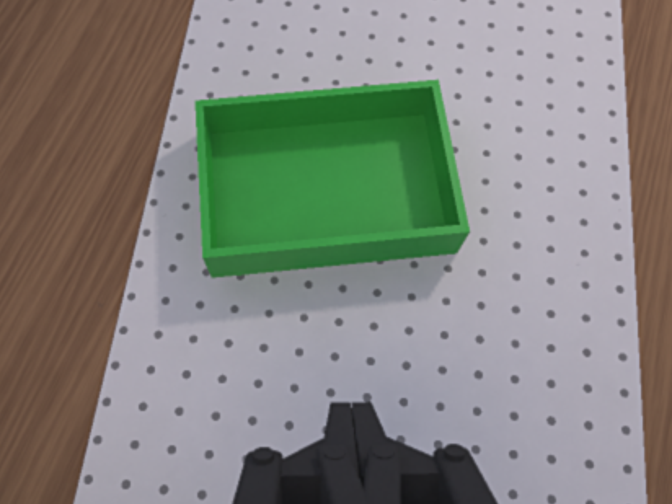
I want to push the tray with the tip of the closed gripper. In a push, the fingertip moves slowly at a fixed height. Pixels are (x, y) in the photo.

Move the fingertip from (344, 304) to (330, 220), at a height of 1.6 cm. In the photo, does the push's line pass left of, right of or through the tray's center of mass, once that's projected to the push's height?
Through it

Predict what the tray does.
It slides along with almost no turn.
